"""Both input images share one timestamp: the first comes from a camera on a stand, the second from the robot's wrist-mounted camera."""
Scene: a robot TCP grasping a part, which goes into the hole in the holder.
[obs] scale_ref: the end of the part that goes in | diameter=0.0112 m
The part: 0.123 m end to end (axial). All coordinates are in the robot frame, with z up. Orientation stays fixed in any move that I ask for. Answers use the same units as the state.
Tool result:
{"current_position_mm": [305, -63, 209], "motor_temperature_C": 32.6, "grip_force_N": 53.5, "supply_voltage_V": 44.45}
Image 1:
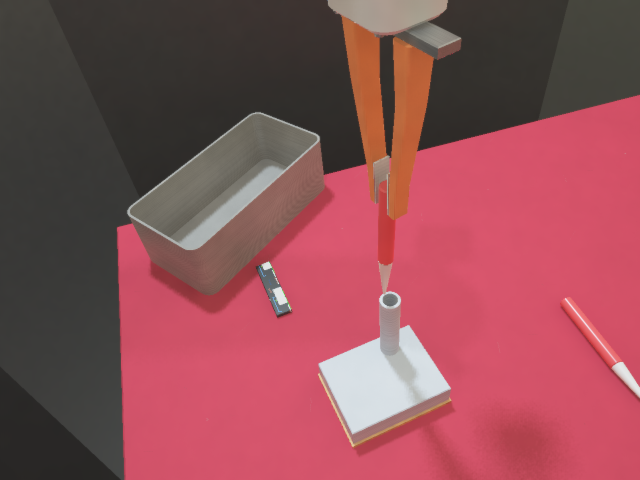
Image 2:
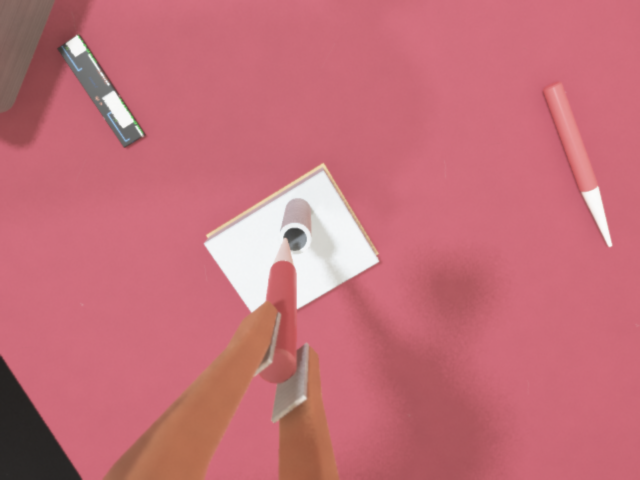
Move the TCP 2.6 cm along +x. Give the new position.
[331, -63, 209]
